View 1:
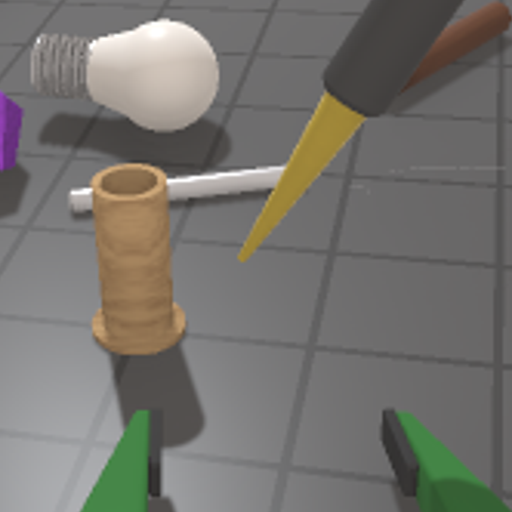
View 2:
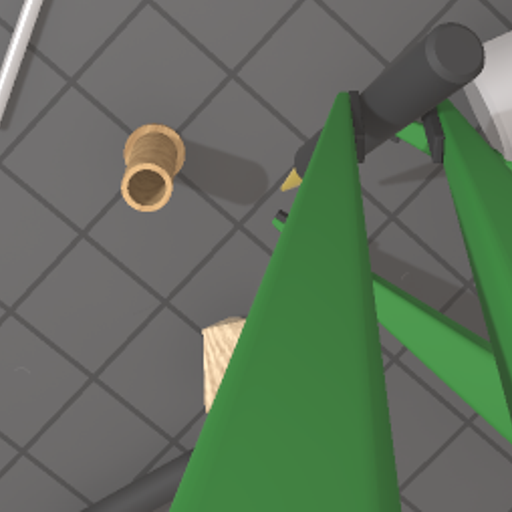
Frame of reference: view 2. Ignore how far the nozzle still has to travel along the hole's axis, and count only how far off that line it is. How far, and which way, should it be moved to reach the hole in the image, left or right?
32.2 mm left
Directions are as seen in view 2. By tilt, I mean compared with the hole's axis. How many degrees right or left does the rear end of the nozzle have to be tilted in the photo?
11° left.
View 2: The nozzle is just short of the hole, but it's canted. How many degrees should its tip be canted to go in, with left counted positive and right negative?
-11°
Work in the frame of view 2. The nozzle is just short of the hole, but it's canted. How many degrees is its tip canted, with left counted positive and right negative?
+11°
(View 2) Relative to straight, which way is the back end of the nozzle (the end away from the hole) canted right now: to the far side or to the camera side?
Camera side
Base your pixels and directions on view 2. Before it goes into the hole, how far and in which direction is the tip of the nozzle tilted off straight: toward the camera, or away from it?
31° away from the camera
